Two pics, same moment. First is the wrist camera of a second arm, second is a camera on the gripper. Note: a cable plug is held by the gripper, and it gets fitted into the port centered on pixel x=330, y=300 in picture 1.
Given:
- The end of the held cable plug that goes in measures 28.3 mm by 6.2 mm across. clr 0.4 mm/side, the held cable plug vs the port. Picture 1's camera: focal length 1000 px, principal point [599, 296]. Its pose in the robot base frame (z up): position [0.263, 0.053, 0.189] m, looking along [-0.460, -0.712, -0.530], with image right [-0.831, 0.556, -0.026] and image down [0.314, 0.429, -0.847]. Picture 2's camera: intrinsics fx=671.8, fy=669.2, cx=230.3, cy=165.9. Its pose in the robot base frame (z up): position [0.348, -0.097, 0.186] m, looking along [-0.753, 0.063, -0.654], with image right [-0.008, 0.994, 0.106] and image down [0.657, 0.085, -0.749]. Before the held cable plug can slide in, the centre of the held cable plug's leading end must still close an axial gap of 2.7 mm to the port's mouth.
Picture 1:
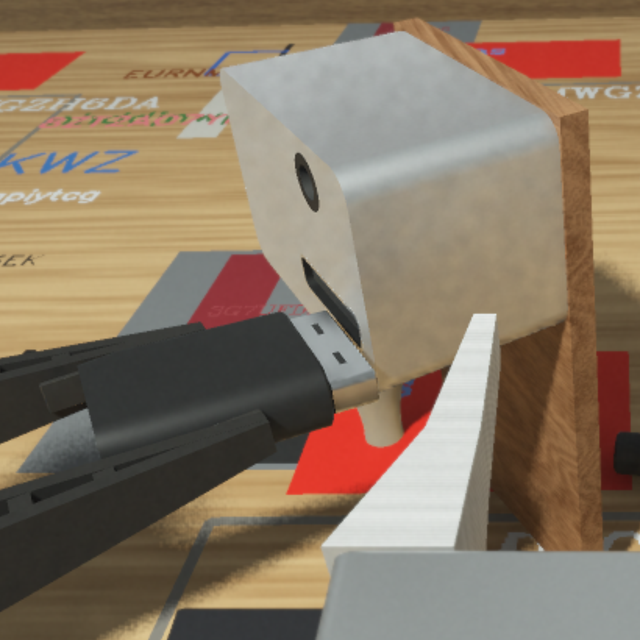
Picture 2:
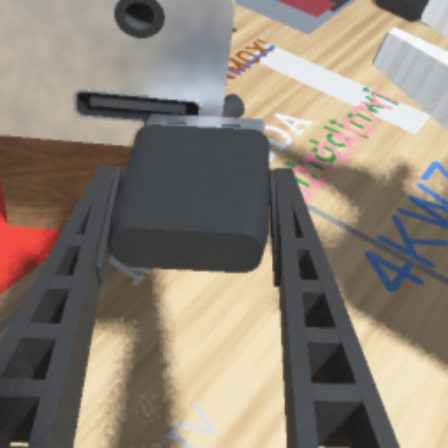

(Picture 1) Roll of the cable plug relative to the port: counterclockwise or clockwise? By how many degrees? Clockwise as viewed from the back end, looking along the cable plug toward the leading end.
5° counterclockwise
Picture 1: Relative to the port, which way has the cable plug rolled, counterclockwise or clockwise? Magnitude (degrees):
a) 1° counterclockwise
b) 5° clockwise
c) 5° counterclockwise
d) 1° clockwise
c
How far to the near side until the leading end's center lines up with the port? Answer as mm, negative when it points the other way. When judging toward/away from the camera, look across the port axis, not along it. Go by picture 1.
-12.9
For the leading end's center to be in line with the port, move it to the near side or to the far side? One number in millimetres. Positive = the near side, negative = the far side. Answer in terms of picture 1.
-12.9
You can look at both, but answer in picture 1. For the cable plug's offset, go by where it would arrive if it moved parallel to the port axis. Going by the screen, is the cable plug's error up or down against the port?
The error is down on the screen.
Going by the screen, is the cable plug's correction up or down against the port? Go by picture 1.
The correction is up on the screen.
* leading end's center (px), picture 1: [351, 353]
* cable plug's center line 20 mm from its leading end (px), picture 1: [235, 384]
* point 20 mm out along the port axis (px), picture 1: [224, 335]
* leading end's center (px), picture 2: [205, 126]
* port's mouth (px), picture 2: [137, 108]
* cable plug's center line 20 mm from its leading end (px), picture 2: [197, 178]
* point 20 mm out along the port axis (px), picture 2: [127, 162]
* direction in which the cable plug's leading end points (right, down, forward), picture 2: [0.06, -0.61, 0.79]
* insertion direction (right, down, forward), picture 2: [0.01, -0.66, 0.75]
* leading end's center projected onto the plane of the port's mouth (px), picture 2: [205, 119]
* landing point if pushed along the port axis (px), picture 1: [365, 347]
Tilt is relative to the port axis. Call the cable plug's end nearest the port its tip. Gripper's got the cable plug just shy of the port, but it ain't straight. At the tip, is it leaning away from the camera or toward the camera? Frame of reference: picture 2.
Away
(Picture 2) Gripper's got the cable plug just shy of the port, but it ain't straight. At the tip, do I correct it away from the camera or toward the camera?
Toward
